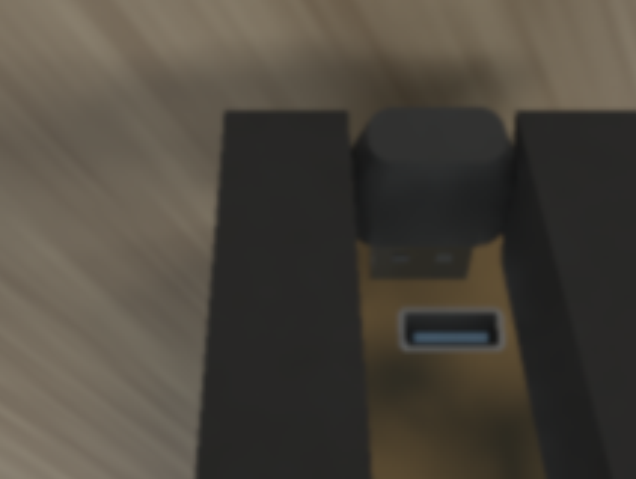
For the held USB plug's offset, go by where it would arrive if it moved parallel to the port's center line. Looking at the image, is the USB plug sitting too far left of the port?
Yes
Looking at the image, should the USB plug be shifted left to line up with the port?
No
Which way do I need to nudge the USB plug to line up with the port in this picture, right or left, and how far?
Right, 6 mm
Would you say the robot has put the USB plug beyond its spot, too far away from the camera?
Yes
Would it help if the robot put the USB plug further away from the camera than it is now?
No
